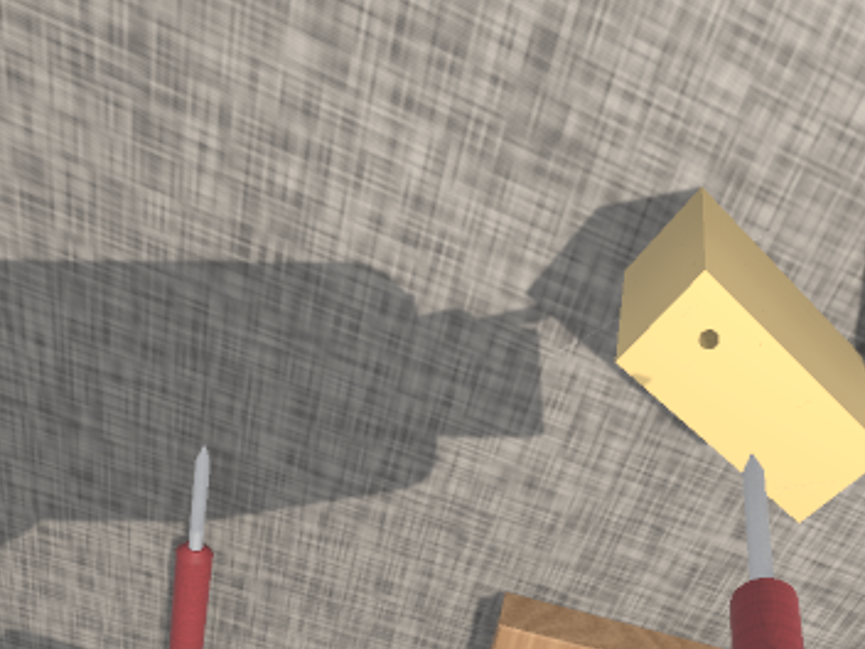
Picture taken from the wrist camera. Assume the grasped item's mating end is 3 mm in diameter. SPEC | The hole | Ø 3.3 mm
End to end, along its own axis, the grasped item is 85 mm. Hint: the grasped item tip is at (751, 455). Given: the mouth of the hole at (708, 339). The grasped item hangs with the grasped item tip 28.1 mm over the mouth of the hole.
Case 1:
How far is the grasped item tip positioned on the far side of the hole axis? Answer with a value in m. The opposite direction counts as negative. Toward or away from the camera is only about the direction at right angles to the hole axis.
0.0040
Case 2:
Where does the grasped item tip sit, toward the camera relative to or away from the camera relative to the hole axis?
Away
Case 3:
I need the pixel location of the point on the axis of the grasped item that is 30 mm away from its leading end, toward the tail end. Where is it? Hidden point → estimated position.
(763, 593)
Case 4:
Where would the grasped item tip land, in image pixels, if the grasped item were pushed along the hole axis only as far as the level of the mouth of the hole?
(742, 359)
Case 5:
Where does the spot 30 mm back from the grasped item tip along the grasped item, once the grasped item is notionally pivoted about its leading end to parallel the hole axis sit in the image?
(765, 593)
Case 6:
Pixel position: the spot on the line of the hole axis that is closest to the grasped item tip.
(713, 433)
